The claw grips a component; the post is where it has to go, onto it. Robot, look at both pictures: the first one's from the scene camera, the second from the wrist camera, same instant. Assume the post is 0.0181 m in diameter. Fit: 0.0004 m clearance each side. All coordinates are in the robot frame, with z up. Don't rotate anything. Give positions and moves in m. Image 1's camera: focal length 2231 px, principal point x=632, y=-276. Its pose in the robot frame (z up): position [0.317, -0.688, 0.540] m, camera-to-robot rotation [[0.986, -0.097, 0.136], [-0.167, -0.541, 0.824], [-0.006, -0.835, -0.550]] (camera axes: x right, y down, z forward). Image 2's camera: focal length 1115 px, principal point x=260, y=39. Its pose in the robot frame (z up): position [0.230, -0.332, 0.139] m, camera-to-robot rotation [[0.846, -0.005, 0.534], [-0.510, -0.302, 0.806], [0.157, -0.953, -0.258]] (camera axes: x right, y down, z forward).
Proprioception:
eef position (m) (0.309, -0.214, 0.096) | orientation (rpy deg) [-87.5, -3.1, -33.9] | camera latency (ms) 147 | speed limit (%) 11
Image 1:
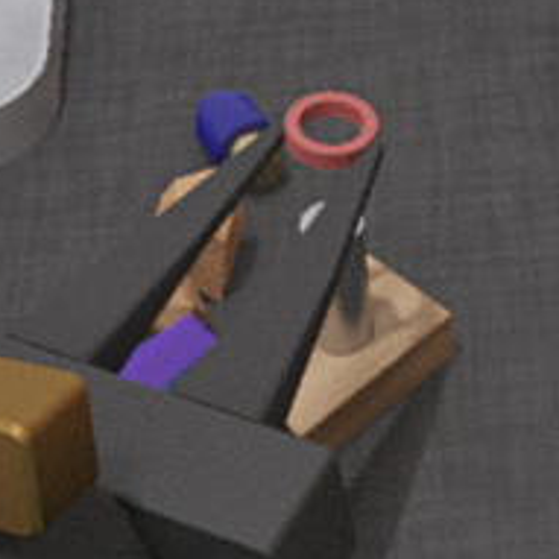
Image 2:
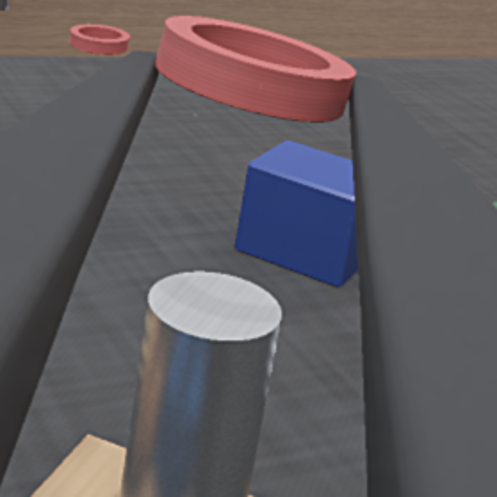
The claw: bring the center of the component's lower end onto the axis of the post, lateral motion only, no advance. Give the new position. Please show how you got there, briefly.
Now at (0.309, -0.214, 0.096)
Move by (-0.002, -0.004, 0.000)
x: 0.309 - 0.002 = 0.307
y: -0.214 - 0.004 = -0.218
z: 0.096 + 0.000 = 0.096
=> (0.307, -0.218, 0.096)
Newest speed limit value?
11%
